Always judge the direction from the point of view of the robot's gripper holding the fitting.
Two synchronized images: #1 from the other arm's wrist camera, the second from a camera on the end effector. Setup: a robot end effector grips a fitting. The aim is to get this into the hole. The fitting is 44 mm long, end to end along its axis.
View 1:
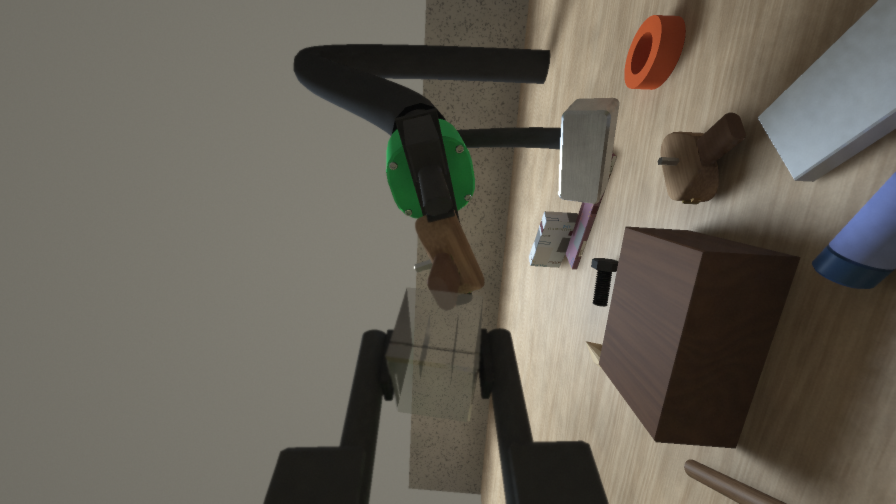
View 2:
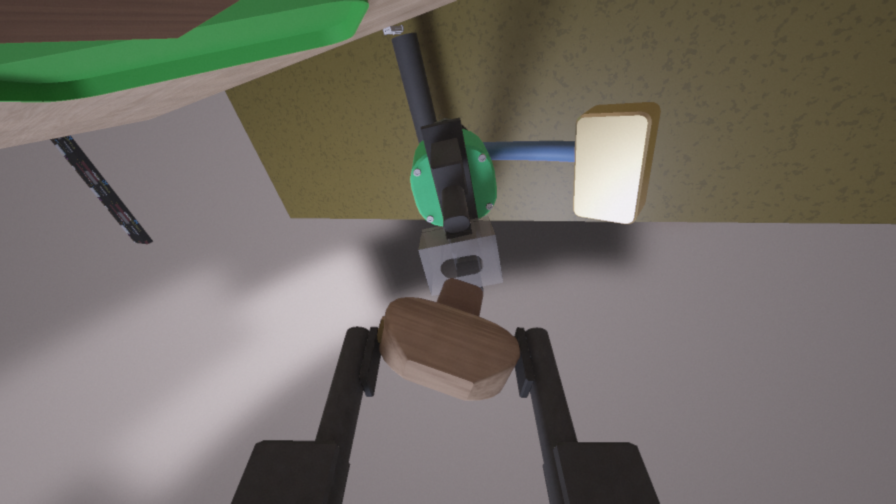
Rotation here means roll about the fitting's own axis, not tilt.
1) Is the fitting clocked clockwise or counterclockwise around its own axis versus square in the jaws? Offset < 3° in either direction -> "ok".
Clockwise
